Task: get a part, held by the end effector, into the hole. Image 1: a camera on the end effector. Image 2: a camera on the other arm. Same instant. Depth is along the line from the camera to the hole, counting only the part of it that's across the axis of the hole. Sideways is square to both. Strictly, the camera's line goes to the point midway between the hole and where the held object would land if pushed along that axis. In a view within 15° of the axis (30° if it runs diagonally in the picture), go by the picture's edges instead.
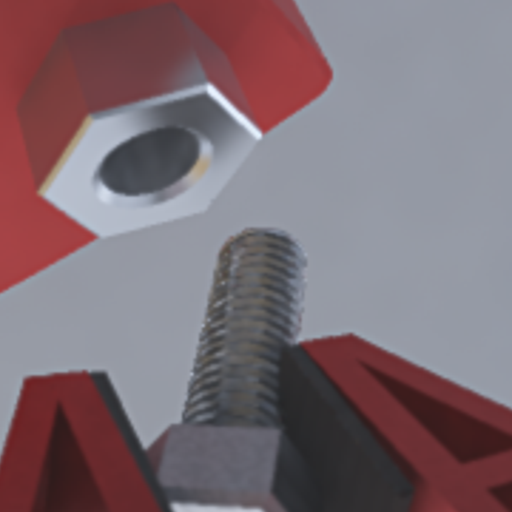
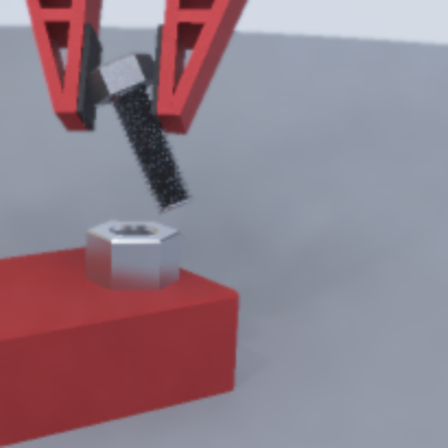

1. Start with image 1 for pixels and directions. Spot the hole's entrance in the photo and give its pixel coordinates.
(153,169)
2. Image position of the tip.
(262,260)
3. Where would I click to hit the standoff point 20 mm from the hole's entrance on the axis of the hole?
(220,370)
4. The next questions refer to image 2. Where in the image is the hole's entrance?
(133,230)
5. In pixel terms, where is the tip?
(176,207)
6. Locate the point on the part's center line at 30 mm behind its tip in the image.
(117,68)
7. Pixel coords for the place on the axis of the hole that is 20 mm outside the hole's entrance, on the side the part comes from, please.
(136,133)
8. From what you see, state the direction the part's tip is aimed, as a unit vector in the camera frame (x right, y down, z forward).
[0.39, 0.92, 0.07]
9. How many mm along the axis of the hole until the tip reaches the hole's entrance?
6.7 mm
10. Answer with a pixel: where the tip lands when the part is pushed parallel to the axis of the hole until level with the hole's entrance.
(175,240)
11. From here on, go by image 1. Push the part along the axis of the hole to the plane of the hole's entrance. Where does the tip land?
(239,201)
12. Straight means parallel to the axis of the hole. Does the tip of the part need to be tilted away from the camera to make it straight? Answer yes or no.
no
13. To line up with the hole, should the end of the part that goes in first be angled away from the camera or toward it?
toward
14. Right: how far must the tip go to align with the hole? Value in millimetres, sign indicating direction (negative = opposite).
-5.8
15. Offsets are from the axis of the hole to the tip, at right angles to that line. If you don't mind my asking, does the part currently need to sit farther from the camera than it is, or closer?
closer
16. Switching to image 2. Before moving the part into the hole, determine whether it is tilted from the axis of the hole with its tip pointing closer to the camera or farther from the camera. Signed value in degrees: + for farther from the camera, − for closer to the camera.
-15
